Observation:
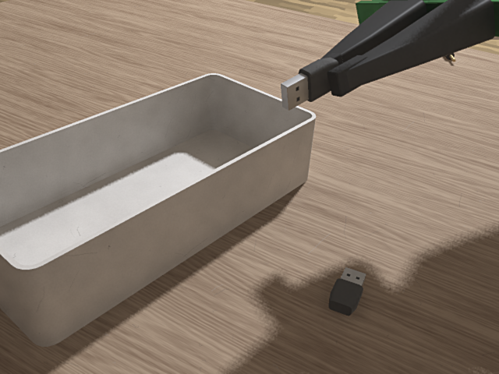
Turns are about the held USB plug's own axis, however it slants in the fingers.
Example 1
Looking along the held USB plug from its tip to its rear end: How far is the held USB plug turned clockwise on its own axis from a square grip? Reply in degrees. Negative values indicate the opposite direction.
15
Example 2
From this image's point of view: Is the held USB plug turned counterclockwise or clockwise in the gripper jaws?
Clockwise
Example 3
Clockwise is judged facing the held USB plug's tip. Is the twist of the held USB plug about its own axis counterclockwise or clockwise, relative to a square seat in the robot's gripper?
Clockwise
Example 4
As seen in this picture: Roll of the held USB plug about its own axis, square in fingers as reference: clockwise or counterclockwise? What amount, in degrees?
15° clockwise
